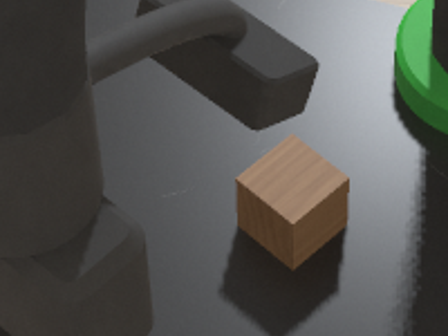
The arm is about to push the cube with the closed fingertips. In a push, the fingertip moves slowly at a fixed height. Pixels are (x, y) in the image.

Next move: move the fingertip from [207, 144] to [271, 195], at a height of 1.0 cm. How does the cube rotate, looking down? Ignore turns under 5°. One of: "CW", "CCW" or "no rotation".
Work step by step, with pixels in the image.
In the image, it goes mostly right.
The center of mass is at [292, 201]. Projected to the push's height, it's at [292, 212].
The push's line passes through the center of mass.
Pushing right, through the center of mass, slides it with almost no turn.
Answer: no rotation
